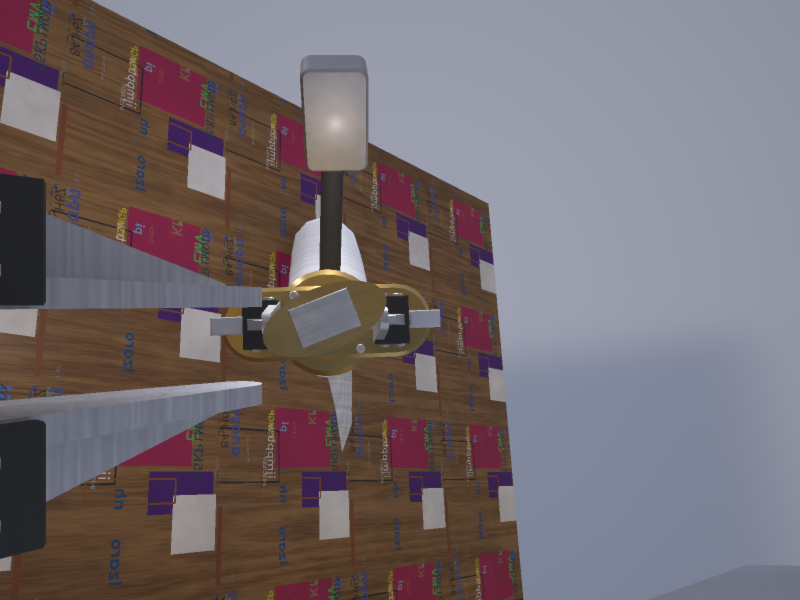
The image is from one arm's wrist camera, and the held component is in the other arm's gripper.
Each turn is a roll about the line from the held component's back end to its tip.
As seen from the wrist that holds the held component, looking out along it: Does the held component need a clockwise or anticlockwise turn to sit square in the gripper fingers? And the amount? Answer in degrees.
19° anticlockwise
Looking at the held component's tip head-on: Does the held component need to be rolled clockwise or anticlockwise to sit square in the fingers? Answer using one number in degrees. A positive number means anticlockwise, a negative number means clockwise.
-19
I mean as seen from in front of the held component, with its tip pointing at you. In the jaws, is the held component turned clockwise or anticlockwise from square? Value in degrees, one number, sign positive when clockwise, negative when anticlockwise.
-19
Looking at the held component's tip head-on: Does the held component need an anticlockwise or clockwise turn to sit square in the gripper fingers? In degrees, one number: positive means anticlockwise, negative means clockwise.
-19
